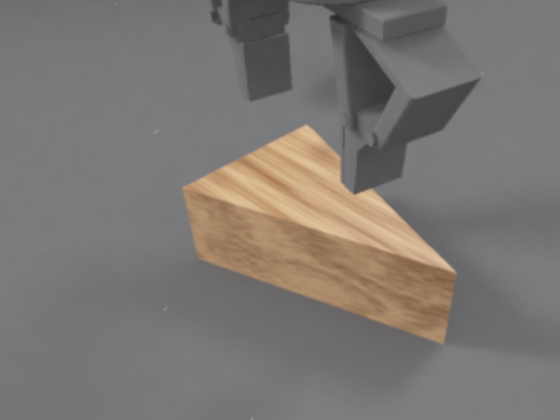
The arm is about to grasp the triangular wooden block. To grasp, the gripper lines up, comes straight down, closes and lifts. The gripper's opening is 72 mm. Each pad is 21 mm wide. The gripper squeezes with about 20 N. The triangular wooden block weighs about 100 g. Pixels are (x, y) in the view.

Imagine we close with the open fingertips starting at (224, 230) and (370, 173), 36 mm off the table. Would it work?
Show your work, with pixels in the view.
Way in: clear.
The fingers overlap it by 4 mm from their tips.
Width at the pads: 55 mm
Once gripped, the pads press on it about 20° from head-on.
Weight: about 100 g
Center of mass: (310, 225), 2 mm horizontally from the middle of where it's gripped
The pads can hold that.
Answer: Yes.
